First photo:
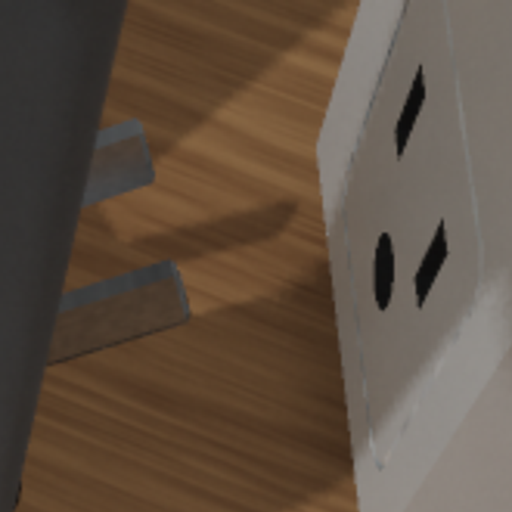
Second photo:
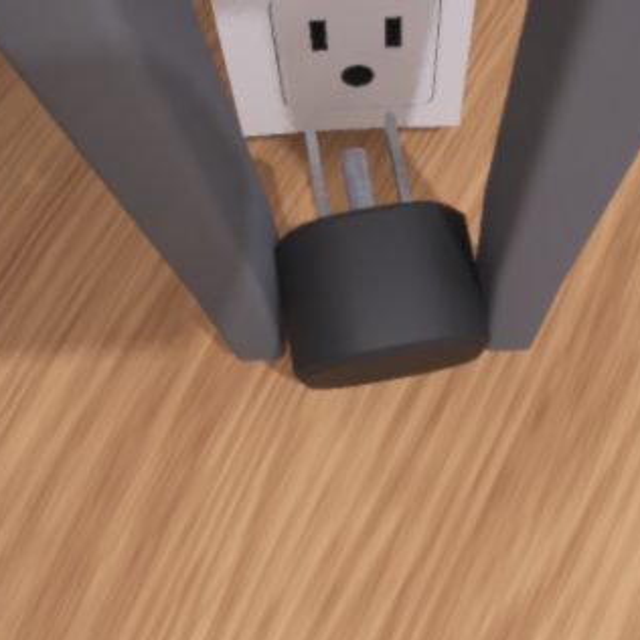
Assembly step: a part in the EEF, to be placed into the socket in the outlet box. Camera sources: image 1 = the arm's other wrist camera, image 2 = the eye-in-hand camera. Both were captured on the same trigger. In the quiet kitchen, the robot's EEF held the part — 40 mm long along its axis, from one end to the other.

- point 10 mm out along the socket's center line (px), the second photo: [358, 94]
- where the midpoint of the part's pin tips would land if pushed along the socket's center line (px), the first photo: [388, 240]
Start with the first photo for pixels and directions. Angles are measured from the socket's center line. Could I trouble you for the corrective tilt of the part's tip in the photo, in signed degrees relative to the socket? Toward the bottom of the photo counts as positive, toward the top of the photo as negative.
+14°
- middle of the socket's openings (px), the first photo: [402, 229]
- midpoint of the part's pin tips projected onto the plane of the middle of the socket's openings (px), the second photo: [349, 68]
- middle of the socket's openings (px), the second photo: [356, 54]
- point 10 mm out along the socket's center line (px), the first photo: [270, 238]
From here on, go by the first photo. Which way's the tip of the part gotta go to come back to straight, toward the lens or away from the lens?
Away
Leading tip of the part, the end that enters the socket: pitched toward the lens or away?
Toward the lens
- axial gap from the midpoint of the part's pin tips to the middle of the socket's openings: 17 mm
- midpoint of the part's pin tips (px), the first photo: [175, 254]
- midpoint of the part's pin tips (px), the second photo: [351, 138]
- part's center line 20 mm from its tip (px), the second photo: [371, 248]
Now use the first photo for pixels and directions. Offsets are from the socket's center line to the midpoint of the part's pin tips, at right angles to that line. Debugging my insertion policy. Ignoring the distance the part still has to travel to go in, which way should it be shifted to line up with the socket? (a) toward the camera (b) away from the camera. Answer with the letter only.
a
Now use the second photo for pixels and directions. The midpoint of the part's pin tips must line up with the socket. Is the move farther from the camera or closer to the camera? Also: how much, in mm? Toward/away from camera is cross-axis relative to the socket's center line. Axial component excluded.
4 mm closer
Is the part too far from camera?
Yes
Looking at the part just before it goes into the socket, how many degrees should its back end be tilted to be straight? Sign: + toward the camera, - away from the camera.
+14°
